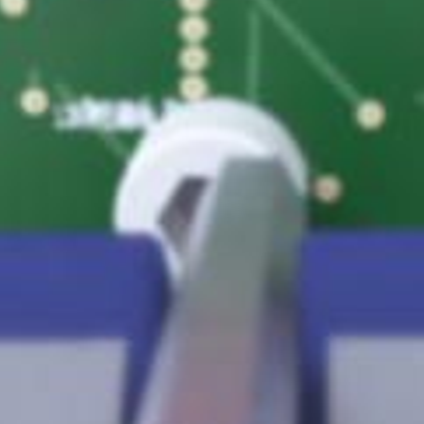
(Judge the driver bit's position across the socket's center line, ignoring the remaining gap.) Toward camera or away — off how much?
3.0 mm toward the camera.
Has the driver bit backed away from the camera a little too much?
No
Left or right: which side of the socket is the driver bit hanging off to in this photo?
right
